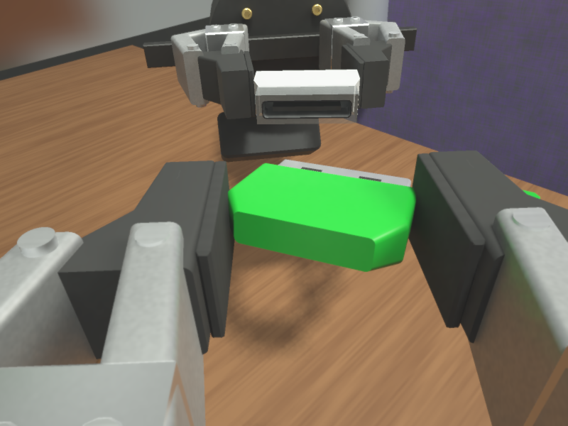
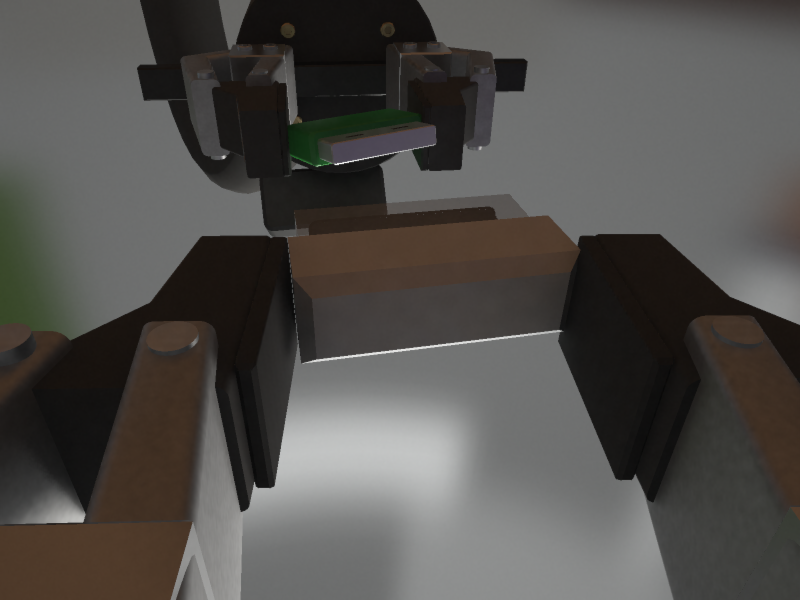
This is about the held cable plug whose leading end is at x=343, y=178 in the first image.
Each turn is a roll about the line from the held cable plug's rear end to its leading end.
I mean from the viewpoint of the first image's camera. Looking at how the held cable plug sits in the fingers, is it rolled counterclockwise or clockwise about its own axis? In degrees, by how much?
Clockwise, 4°
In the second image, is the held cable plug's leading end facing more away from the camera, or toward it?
Toward
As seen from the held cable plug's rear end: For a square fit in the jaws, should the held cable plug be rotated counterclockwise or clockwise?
Counterclockwise
